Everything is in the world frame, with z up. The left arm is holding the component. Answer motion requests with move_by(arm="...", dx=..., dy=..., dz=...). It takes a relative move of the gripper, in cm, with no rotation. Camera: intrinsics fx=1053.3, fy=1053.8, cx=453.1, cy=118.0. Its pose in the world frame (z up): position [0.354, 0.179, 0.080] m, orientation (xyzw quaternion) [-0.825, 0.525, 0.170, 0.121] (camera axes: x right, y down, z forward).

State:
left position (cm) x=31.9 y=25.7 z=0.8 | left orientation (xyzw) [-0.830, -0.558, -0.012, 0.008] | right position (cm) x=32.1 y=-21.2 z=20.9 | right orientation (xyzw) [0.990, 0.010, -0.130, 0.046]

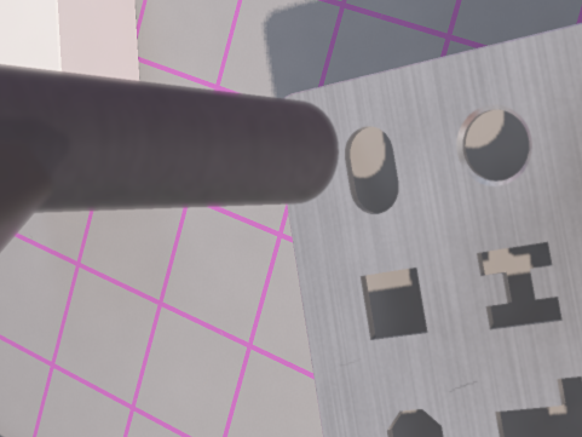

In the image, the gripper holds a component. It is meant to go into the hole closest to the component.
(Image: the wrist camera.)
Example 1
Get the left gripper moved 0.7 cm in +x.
move_by(arm="left", dx=0.7, dy=0.0, dz=0.0)
